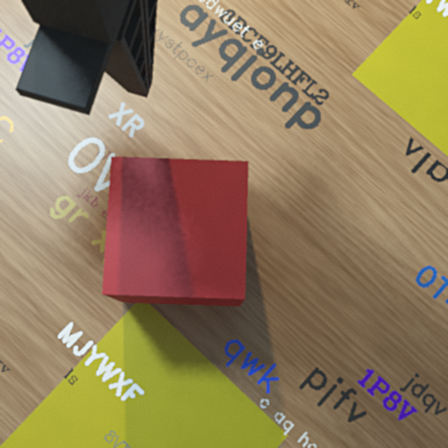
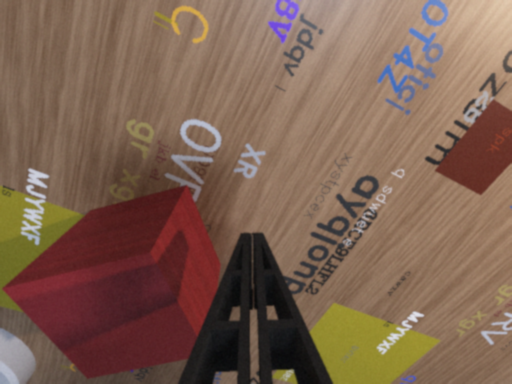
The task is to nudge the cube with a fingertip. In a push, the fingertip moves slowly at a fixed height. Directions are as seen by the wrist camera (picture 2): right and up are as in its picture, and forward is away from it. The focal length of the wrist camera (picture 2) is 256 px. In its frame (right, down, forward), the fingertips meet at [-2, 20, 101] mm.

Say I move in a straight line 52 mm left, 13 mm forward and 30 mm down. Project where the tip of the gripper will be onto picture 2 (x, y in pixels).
[135, 304]

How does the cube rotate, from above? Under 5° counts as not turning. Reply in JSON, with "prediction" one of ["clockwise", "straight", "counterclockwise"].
{"prediction": "straight"}
